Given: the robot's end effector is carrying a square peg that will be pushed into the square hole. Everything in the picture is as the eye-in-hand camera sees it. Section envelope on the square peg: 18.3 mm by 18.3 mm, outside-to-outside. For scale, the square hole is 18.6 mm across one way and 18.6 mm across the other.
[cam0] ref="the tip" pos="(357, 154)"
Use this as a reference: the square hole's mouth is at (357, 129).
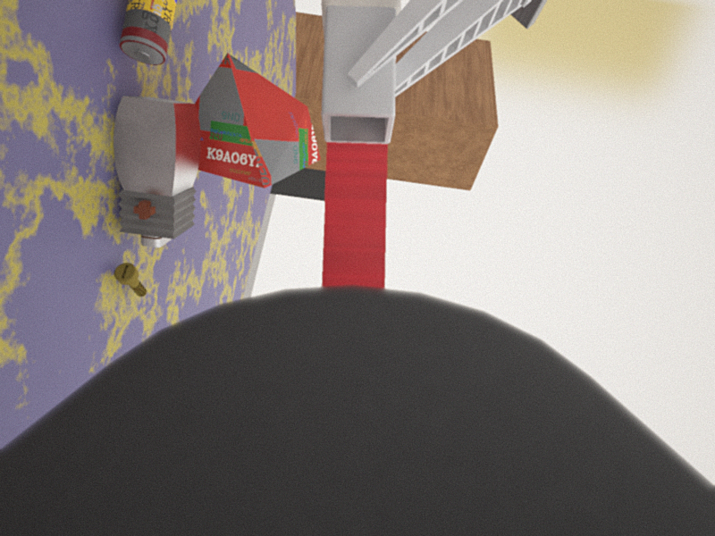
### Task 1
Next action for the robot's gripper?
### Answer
It's lined up and straight, so guide it straight in.

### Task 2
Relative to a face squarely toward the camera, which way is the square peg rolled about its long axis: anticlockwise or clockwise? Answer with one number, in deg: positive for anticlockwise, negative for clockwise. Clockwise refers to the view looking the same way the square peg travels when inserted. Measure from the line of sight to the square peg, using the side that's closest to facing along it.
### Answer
0
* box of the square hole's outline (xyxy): [327, 115, 388, 142]
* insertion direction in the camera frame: [0.03, -0.99, 0.15]
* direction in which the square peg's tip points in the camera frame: [0.03, -0.99, 0.15]
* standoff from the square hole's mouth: 8.3 mm
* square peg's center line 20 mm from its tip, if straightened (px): (355, 215)
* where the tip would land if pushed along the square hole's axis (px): (357, 129)
